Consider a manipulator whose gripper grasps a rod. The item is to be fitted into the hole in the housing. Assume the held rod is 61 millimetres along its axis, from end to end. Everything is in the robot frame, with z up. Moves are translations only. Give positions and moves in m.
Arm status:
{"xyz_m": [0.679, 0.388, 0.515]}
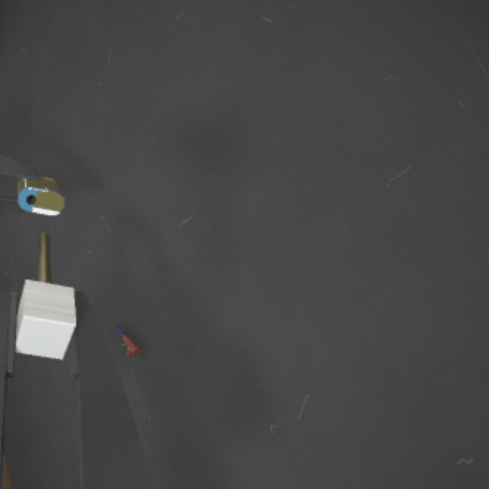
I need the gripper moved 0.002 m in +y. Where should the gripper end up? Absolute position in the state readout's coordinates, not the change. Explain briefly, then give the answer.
Now at [0.679, 0.388, 0.515]
Move by [0.000, 0.002, 0.000]
x: 0.679 + 0.000 = 0.679
y: 0.388 + 0.002 = 0.390
z: 0.515 + 0.000 = 0.515
=> [0.679, 0.390, 0.515]
